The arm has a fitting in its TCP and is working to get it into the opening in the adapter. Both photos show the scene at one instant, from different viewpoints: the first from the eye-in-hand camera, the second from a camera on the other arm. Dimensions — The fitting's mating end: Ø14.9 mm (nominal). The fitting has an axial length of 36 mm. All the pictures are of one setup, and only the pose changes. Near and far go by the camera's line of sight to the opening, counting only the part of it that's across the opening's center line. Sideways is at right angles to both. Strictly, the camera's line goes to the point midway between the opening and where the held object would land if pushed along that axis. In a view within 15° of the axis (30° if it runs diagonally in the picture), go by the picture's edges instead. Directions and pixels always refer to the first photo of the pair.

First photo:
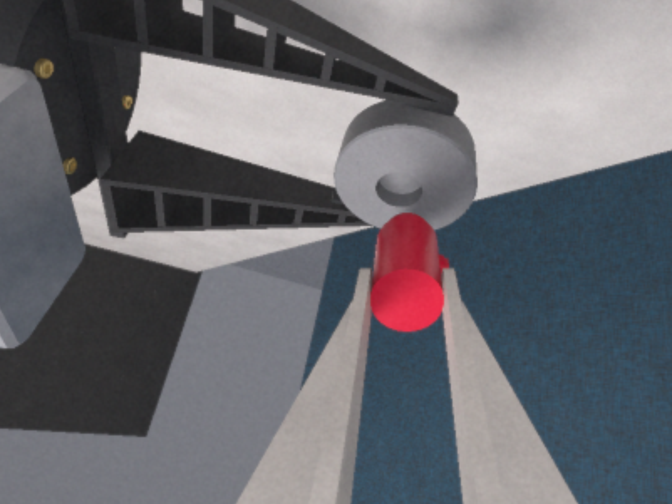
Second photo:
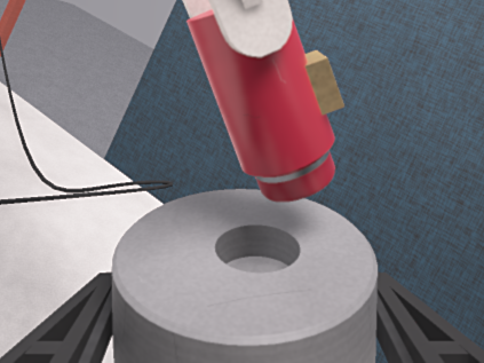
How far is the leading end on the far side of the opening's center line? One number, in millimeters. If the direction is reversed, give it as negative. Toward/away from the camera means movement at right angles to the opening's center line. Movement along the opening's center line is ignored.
9.1
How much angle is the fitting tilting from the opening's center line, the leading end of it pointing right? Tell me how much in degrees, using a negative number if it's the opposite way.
-2.3

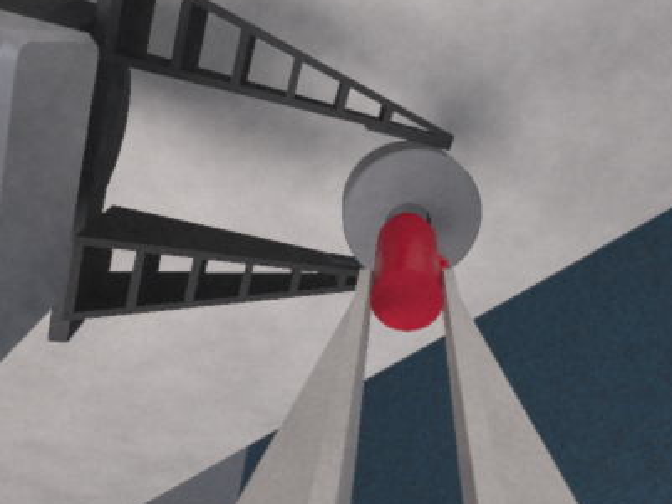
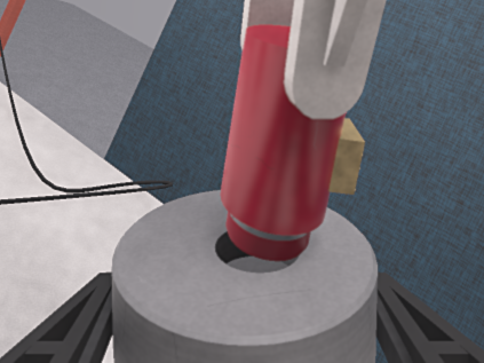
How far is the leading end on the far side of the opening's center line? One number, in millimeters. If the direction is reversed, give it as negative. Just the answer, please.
1.1
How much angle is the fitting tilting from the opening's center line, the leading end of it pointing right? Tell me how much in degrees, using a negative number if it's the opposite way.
10.5

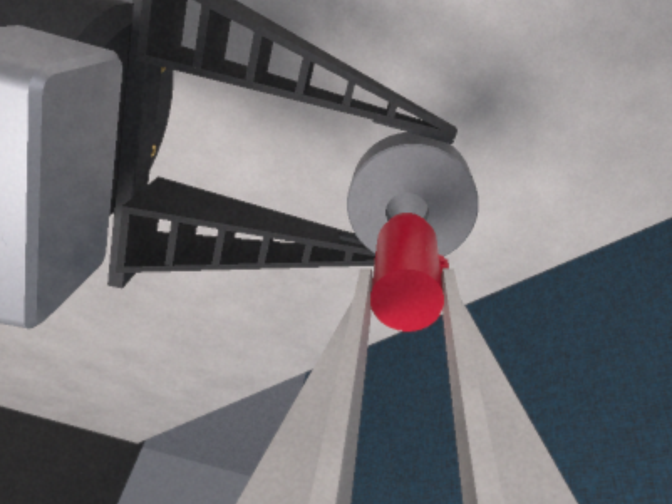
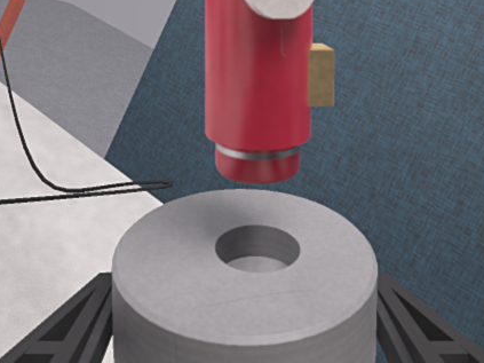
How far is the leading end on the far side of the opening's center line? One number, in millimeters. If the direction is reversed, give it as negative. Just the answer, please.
0.0
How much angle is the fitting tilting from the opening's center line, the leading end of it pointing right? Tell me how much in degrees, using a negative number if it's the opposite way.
0.0

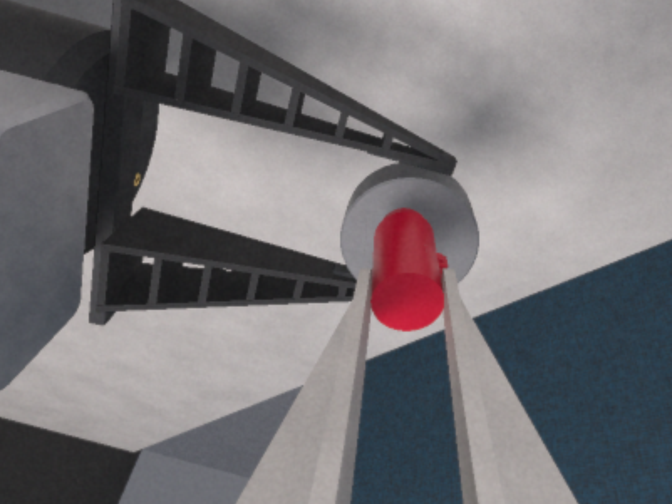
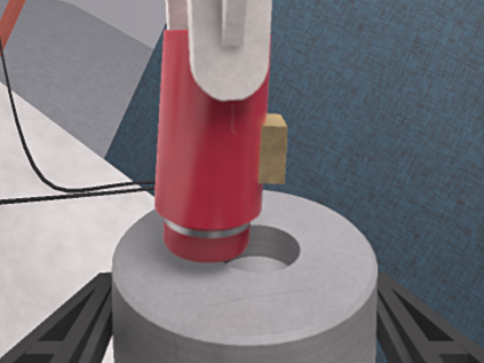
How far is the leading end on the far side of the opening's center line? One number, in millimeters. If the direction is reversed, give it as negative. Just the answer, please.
-9.4
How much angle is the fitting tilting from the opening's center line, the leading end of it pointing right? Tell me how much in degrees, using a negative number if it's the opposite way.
-2.2

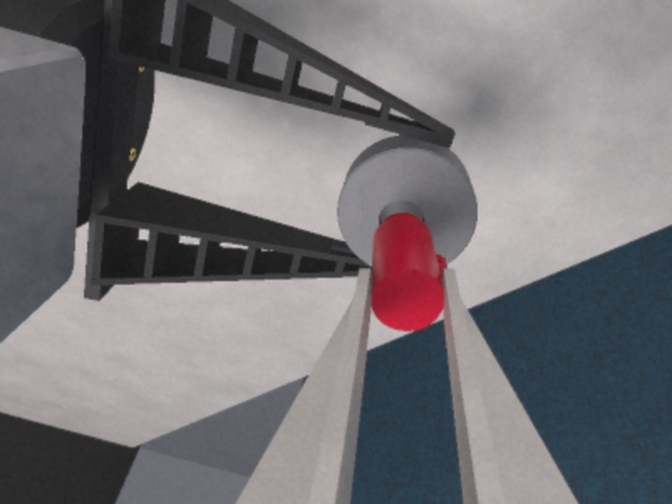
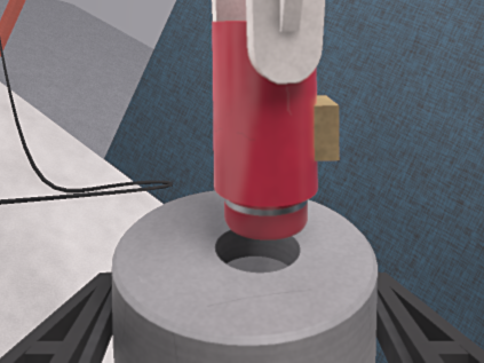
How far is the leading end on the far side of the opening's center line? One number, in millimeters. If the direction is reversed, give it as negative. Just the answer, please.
1.7
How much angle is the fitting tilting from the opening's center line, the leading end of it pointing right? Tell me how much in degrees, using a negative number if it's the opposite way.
-3.2
